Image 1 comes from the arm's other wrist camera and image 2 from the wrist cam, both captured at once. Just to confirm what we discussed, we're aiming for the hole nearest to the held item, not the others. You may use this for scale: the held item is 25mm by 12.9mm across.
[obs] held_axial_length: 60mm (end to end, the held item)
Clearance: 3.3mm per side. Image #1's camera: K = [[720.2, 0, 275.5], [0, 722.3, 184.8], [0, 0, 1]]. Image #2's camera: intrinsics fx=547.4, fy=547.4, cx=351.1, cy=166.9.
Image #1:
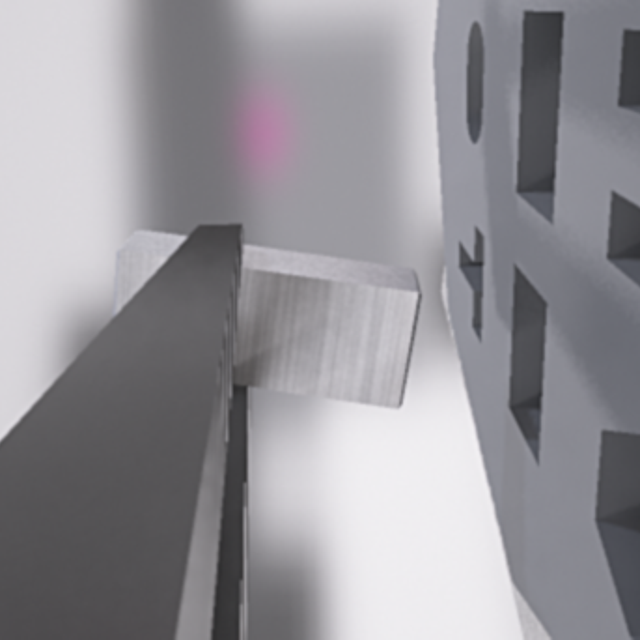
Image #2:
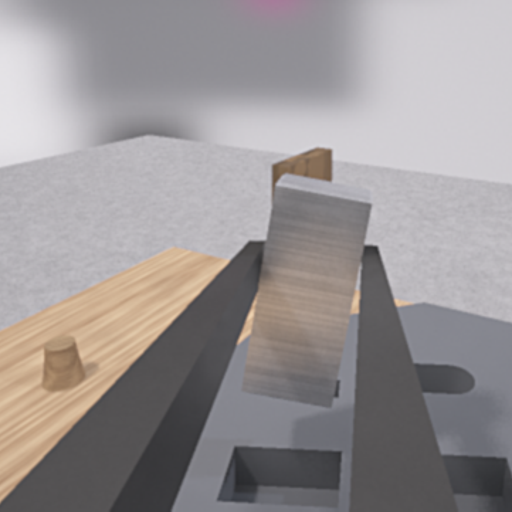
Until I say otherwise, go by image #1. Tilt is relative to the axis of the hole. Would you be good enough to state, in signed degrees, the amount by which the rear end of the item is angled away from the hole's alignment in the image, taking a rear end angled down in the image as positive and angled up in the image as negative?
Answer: -9.6°

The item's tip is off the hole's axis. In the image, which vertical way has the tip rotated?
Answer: Down

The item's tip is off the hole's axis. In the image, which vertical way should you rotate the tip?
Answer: Up

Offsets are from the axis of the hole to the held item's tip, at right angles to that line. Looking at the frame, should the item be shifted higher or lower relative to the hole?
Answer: Lower

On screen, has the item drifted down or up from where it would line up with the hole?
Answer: Up

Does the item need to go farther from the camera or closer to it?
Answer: Closer to the camera, by 8.6 mm.
